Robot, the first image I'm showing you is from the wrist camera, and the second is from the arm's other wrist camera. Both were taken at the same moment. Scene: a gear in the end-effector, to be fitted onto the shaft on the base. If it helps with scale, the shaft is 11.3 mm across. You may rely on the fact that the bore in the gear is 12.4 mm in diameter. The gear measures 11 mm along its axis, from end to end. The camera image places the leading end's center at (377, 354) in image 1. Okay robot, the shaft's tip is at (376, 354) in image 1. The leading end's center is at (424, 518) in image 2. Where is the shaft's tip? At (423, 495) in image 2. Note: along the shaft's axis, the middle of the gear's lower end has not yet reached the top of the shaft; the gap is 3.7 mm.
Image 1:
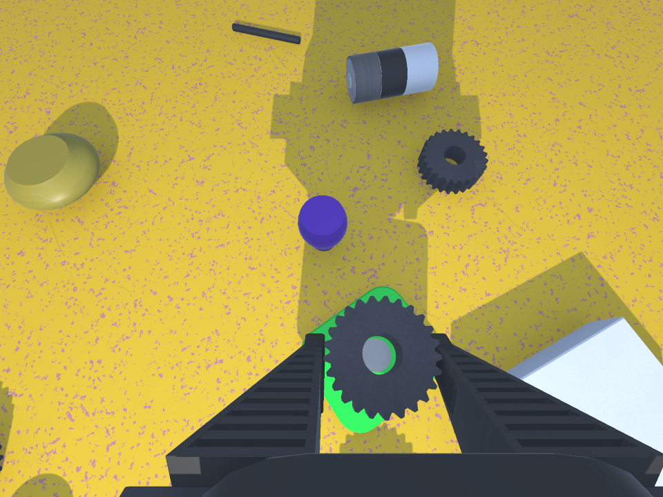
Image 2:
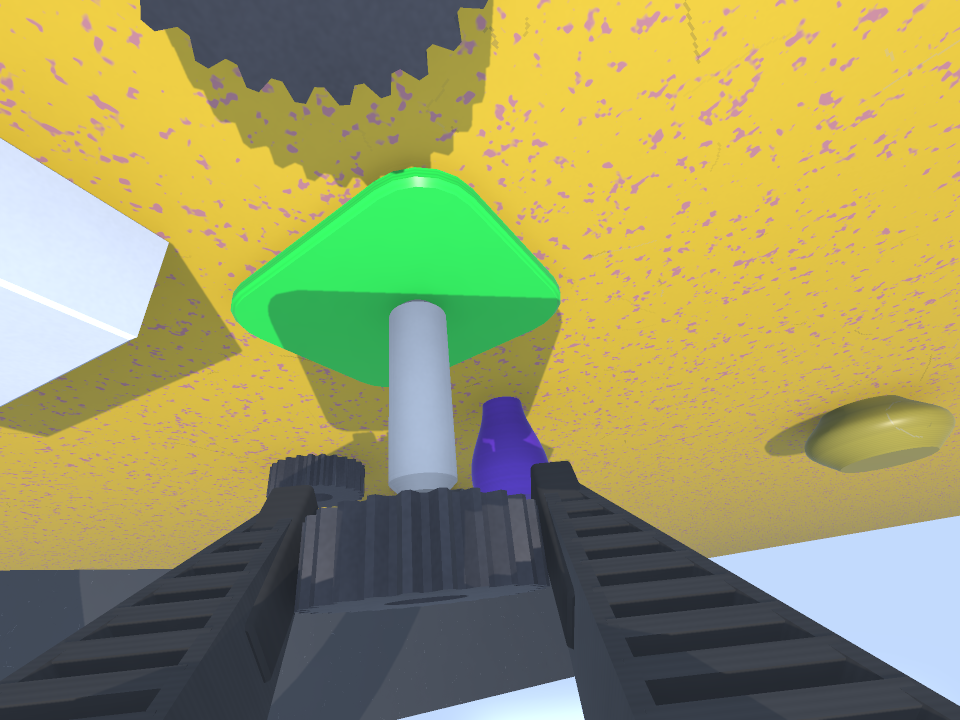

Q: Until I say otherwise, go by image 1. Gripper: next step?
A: It's lined up and straight, so guide it straight on.
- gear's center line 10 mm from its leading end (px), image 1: (381, 354)
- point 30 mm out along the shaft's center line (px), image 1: (390, 351)
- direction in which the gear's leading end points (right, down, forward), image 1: [0.00, 0.34, 0.94]
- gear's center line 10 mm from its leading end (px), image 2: (426, 589)
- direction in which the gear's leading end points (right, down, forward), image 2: [-0.10, -0.86, 0.50]
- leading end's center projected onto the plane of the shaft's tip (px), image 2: (423, 494)
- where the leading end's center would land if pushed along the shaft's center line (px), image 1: (376, 355)
